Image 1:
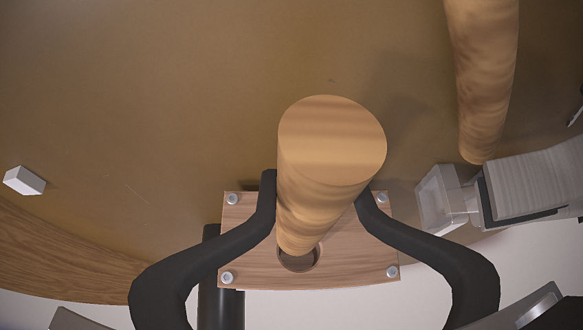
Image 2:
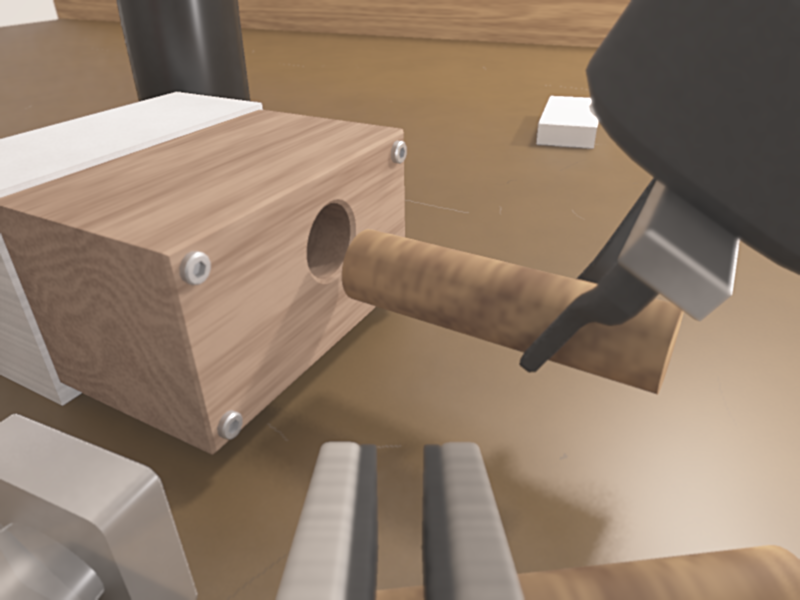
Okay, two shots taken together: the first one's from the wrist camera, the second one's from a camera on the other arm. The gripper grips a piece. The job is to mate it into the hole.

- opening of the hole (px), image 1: (299, 250)
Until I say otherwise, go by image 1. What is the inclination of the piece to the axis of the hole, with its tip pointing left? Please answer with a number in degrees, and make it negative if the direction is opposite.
2.2
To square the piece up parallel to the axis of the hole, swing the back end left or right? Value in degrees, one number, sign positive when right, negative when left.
-2.2
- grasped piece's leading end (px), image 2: (362, 264)
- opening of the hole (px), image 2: (332, 242)
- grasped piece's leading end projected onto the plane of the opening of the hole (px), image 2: (337, 258)
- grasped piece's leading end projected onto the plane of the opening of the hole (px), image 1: (296, 239)
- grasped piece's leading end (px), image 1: (297, 235)
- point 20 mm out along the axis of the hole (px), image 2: (396, 257)
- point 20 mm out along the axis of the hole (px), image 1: (302, 242)
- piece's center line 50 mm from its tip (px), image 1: (311, 197)
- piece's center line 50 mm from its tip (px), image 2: (538, 313)
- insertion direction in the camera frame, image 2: [-0.87, -0.24, 0.42]
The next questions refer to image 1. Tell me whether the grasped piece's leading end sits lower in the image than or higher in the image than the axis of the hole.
higher
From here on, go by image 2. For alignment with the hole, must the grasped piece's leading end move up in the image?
yes
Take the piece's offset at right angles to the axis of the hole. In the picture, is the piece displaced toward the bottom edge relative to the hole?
Yes
